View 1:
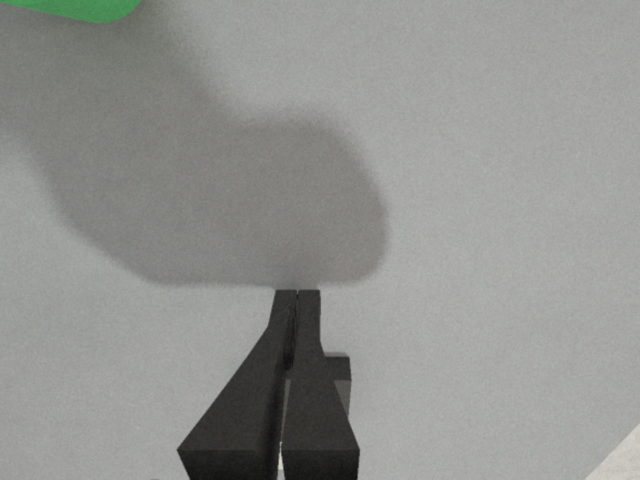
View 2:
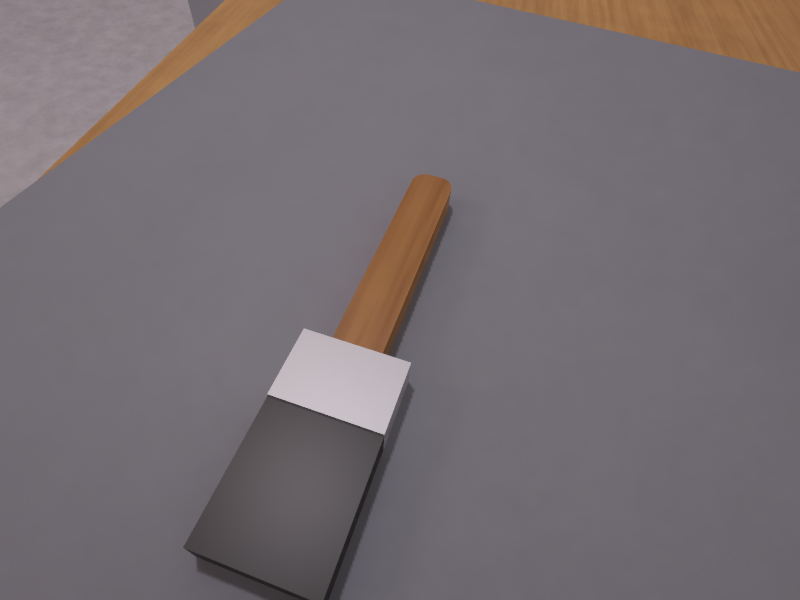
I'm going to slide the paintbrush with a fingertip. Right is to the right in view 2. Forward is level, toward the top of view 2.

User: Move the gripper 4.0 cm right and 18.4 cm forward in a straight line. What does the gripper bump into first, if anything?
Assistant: The paintbrush
